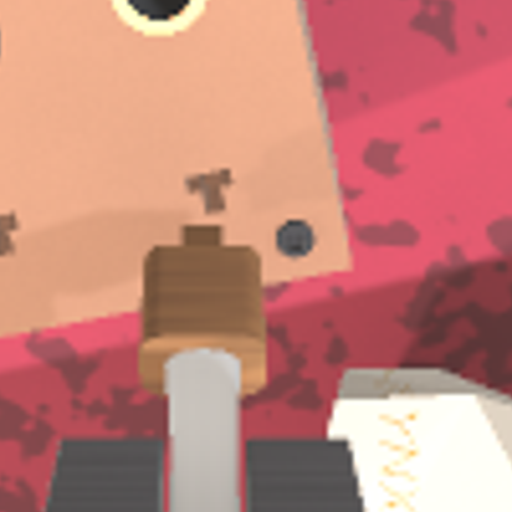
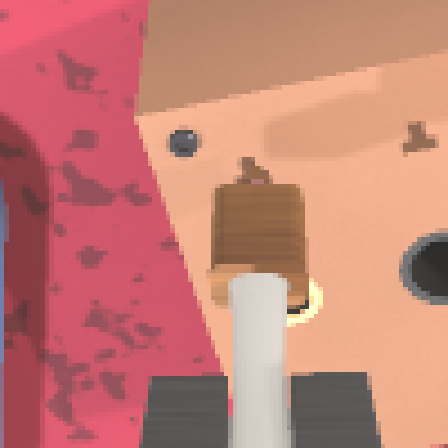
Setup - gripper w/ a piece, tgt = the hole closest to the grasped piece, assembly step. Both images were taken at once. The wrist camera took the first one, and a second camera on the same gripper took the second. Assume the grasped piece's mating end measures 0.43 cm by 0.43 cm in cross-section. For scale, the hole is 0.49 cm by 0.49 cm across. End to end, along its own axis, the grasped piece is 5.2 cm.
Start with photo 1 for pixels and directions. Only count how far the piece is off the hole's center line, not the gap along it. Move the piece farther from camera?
No

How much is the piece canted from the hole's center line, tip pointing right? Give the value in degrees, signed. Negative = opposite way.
0

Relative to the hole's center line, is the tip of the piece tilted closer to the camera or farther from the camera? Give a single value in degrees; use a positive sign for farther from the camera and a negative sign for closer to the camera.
-1

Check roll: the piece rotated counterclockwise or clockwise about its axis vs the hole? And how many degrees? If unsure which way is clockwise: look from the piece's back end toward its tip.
Can't tell exactly from this view: probably between 20° clockwise and 15° counterclockwise. I'd look again from closer, or from another side.
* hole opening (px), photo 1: (211, 193)
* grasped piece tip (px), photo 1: (202, 242)
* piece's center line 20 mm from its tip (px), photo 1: (203, 350)
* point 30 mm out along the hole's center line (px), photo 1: (213, 349)
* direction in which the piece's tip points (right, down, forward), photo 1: [-0.01, -0.53, 0.85]
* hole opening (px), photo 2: (250, 171)
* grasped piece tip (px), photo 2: (257, 177)
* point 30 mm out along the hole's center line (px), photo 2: (251, 316)
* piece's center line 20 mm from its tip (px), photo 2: (258, 271)
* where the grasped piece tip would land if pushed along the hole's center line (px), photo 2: (257, 154)
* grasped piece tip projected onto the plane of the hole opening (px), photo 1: (202, 217)
